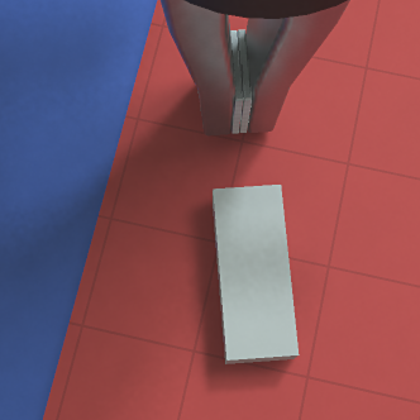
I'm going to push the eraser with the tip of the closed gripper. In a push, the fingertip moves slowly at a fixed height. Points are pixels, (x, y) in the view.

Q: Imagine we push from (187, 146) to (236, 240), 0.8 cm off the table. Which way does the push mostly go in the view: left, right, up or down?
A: down

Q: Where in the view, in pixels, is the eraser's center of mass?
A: (253, 273)

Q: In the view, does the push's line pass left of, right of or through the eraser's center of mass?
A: Through it

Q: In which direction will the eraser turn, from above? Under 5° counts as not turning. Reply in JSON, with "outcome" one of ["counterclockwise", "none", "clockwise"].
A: {"outcome": "none"}
